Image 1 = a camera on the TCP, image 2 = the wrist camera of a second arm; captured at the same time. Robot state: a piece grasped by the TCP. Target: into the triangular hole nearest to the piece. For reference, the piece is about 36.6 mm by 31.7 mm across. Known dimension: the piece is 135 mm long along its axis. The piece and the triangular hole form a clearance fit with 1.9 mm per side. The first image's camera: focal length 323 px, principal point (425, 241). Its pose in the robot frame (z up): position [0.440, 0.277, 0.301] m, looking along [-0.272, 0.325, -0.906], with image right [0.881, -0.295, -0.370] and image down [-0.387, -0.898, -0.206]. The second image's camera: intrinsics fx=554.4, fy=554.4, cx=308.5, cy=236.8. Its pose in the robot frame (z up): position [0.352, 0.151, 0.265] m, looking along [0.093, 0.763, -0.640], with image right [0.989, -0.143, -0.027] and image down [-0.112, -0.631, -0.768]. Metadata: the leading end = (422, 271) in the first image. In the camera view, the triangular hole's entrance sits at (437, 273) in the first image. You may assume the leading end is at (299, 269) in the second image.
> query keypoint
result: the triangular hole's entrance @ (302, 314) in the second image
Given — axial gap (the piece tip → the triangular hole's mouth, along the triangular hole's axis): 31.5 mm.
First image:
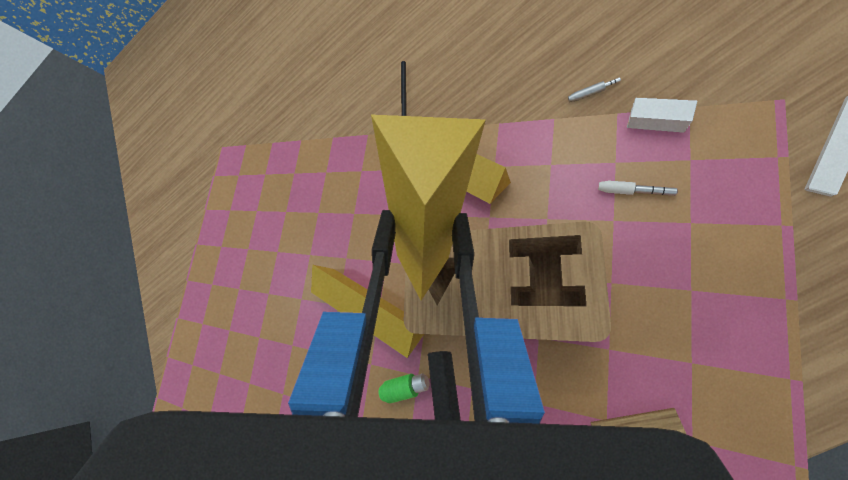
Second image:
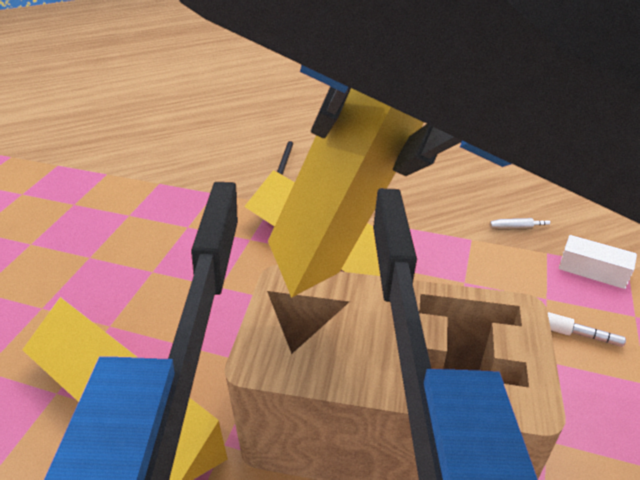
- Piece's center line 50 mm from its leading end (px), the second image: (346, 179)
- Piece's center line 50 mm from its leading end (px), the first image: (423, 245)

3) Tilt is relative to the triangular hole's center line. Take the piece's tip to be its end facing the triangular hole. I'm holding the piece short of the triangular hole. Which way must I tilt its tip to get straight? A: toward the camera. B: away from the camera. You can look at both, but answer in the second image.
B

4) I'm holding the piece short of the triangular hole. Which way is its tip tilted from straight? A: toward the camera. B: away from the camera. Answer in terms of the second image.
A

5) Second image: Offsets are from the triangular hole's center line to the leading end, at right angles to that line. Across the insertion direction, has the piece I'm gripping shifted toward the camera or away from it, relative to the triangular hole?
It has shifted toward the camera.

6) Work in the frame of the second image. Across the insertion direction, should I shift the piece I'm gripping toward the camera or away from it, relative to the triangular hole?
I should shift it away from the camera.
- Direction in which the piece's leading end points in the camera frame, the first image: [-0.02, 0.37, 0.93]
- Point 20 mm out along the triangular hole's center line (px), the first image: (428, 270)

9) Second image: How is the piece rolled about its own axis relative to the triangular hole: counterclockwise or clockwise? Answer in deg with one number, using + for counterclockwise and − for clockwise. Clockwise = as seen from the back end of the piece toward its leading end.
1
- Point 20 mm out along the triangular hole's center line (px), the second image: (301, 285)
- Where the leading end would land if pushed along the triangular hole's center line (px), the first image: (437, 276)

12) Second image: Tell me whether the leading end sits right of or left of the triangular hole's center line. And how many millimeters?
Left, 0.4 mm
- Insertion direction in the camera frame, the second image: [0.03, 0.77, 0.64]
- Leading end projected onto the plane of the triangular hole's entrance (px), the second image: (302, 317)

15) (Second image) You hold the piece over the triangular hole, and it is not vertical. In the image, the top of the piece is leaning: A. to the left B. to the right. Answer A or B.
B

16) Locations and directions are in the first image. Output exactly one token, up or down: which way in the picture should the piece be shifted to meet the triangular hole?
up

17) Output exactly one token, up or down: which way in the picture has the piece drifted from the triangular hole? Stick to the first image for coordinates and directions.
down
